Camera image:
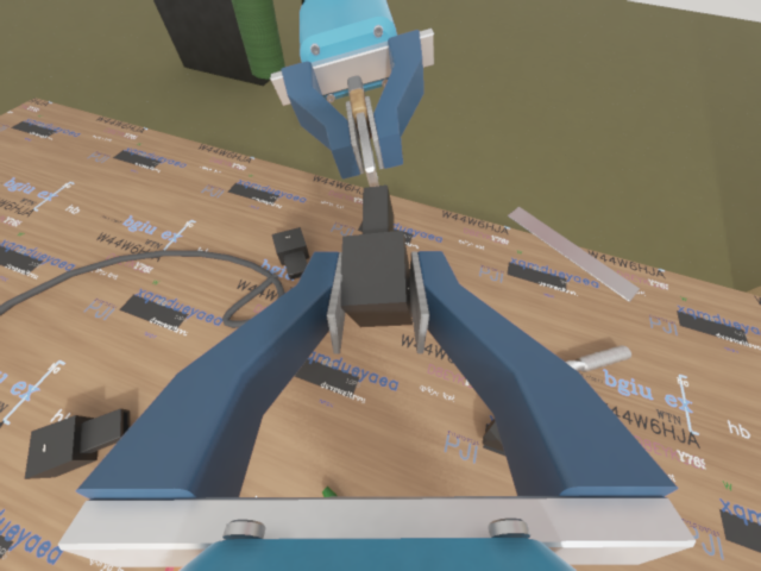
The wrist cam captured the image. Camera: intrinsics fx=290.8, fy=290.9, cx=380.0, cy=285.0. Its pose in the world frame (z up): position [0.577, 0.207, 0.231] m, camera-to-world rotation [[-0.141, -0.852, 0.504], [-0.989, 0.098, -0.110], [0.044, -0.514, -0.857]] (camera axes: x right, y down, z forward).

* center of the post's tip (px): [373, 182]
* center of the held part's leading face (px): [379, 202]
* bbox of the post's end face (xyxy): [367, 170, 378, 193]
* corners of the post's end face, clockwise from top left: [367, 171], [373, 170], [378, 192], [373, 193]
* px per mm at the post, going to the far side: 1.9
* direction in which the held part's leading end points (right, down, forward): [0.00, -0.93, 0.37]
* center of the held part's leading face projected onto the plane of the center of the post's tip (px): [375, 179]
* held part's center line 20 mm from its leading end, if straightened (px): [387, 243]
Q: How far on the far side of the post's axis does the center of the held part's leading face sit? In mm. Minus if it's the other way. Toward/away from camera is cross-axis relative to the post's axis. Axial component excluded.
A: -1.6
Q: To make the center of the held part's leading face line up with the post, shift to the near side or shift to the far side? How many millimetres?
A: far side, 1.6 mm
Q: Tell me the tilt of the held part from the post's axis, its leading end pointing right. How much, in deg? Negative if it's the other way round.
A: +8
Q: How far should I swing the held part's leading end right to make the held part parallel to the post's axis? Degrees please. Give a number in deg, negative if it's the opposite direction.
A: -8
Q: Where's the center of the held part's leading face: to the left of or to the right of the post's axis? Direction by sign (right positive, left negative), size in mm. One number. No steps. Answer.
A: +1.1
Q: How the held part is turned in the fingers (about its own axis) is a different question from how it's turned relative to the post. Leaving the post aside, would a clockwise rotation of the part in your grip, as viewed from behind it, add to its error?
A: No
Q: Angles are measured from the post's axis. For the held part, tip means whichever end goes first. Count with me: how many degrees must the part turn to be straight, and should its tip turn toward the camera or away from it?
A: 5 degrees, away from the camera.
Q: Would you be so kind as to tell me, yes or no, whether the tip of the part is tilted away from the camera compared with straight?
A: No
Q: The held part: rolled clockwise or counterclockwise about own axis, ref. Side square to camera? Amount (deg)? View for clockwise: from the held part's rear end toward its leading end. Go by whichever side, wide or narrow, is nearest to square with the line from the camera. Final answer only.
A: counterclockwise, 10°
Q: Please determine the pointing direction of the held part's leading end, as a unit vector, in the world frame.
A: [0.98, -0.13, 0.16]
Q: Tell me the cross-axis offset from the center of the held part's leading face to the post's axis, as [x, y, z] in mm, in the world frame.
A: [0.1, 0.8, -1.8]
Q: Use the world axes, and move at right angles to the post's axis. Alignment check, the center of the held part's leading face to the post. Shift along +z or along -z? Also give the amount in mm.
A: -z, 1.8 mm
